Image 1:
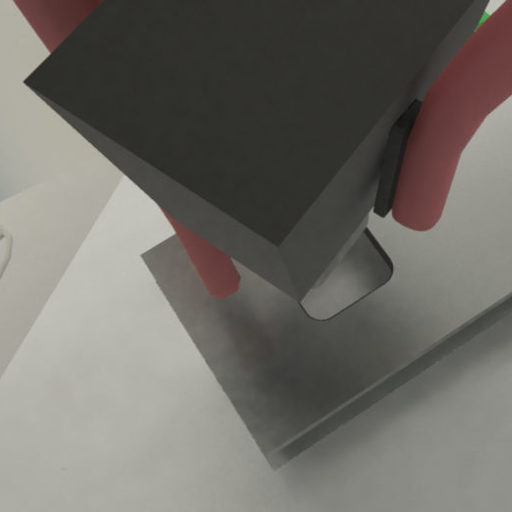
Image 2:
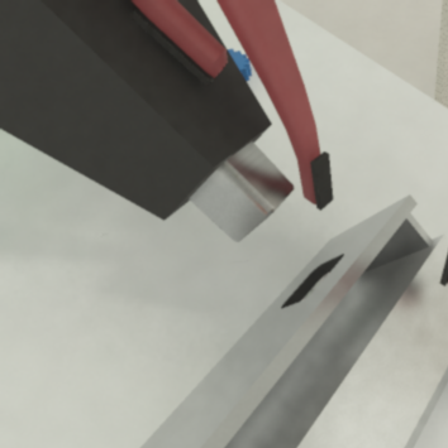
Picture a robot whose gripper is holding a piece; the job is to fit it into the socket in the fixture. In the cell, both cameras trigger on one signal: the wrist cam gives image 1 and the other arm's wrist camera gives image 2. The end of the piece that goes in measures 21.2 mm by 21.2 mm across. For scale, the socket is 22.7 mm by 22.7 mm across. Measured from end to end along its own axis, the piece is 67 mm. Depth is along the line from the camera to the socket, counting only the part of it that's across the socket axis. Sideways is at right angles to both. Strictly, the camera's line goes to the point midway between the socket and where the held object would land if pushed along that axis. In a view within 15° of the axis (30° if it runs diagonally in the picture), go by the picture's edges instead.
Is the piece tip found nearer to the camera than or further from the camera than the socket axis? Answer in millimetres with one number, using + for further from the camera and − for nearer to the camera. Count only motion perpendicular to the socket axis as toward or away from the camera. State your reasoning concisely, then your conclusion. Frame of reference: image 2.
Image 2: tip at [266, 215], socket at [312, 281]
Image 1: tip at [303, 230], socket at [330, 260]
Let g be the gap along the axis, d the offset away from image 2's camera, and s the offset to the right in image 2
s ≈ 4.7 mm
In image 2 it looks 25.9 mm out along the axis: 0.98 g + 0.18 d = 25.9
In image 1 it looks 7.0 mm out along the axis: 0.36 g - 0.93 d + 0.04 s = 7.0
Solving: g = 25.9 mm, d = 2.7 mm
Answer: 2.7
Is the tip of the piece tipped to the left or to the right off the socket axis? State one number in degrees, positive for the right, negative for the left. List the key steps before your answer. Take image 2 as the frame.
Tip at [266, 215]
50 mm back along its center line: [133, 83]
If it were straight, that would be at [138, 83]
The difference has a component of 4.4 px to the left
At about 3.5 px/mm, that's 4.4 / 3.5 = 1.3 mm
Its back end leans asin(1.3 / 50) = 1° that way, so its tip points to the right
Answer: 1
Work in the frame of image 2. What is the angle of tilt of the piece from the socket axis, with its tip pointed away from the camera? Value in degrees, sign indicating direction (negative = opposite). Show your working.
If it were straight, the piece would be seen about 89° from end-on
It's seen about 87° from end-on
Its back end leans 89 - 87 = 2° nearer to the camera, so its tip points further from the camera
Answer: 2
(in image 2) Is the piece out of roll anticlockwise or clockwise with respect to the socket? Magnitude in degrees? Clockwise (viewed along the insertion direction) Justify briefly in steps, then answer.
Across its tip, its midline runs from [249, 229] to [285, 199]
Matched to the socket, that would run from [255, 223] to [279, 205]
So it's rolled about 21° anticlockwise
Answer: 21° anticlockwise
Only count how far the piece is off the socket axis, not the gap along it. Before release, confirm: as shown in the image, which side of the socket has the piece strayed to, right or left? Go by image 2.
Right
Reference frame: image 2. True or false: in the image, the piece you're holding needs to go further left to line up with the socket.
True
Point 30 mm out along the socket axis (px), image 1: [323, 207]
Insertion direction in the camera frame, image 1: [0.05, 0.35, 0.94]
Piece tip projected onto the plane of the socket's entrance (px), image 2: [320, 271]
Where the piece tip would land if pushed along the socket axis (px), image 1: [311, 273]
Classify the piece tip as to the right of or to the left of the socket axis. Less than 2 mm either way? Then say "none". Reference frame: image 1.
Left
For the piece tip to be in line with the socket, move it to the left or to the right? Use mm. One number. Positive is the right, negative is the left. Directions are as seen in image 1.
4.9
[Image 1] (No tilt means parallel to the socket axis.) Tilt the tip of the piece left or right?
Right
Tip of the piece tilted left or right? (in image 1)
Left
